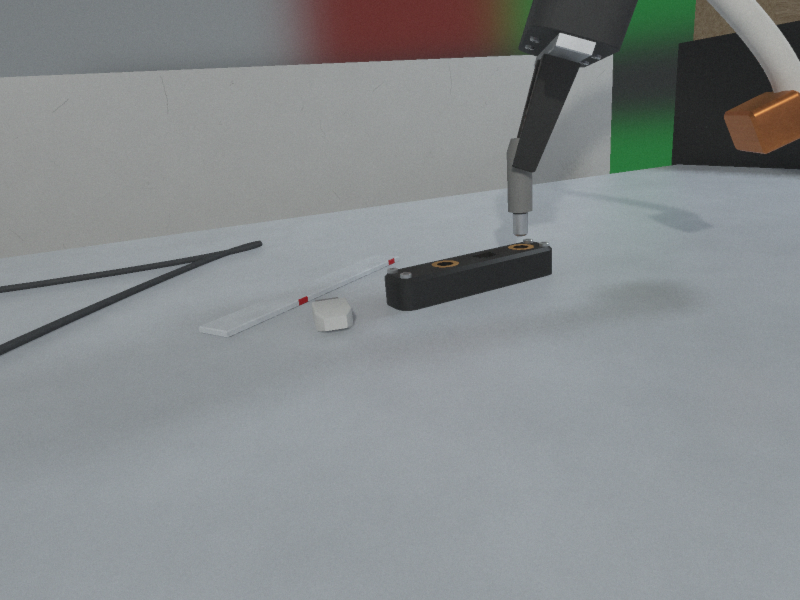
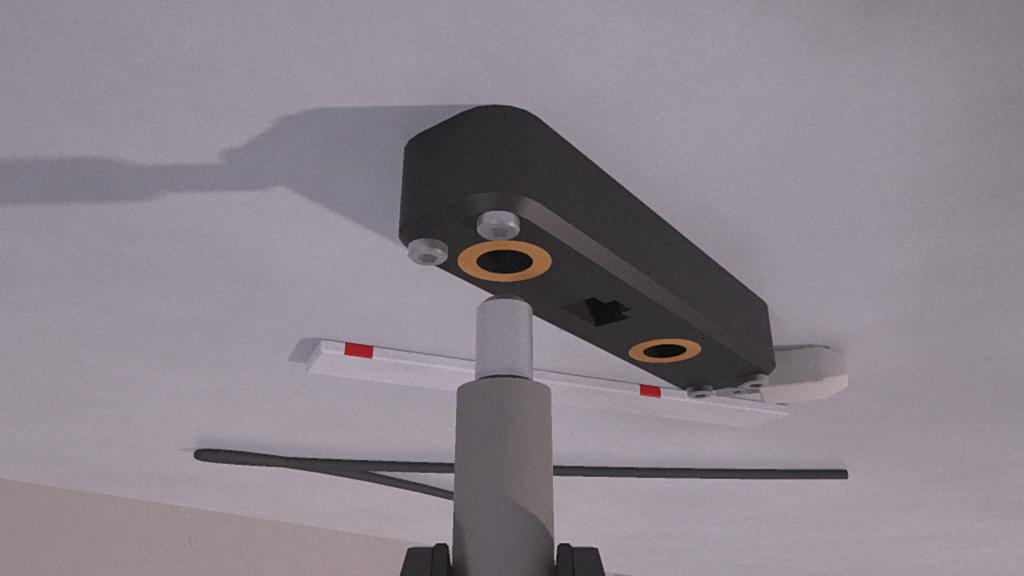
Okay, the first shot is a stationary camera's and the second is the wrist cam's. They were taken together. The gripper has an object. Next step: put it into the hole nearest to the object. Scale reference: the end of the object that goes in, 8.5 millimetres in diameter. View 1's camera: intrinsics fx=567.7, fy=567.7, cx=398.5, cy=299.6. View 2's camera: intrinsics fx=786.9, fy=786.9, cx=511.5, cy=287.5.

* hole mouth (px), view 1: (520, 246)
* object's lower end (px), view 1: (520, 235)
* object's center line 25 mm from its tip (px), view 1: (519, 191)
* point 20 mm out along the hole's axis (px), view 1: (520, 212)
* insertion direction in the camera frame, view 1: [0.08, 0.95, 0.30]
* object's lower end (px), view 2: (504, 302)
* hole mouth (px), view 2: (504, 261)
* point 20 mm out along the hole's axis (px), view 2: (504, 386)
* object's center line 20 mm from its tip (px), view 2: (503, 432)
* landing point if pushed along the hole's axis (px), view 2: (504, 261)
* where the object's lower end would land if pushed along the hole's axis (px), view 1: (520, 246)
